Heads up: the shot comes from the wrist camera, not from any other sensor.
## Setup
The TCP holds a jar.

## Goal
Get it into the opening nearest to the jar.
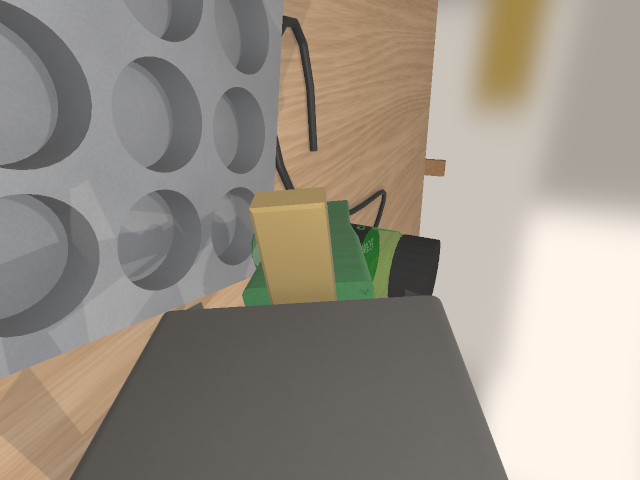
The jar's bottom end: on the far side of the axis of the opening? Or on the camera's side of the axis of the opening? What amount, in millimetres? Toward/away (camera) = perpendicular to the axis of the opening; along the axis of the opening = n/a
1.8 mm to the far side
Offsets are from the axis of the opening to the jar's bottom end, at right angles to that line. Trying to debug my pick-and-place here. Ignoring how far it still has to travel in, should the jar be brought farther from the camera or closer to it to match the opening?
Closer
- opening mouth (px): (238,226)
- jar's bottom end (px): (267,242)
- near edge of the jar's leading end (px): (252,239)
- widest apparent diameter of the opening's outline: 79 px
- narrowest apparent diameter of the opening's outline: 49 px
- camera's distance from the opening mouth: 15.8 cm
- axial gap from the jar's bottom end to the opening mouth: 14.2 mm
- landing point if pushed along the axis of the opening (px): (239,236)
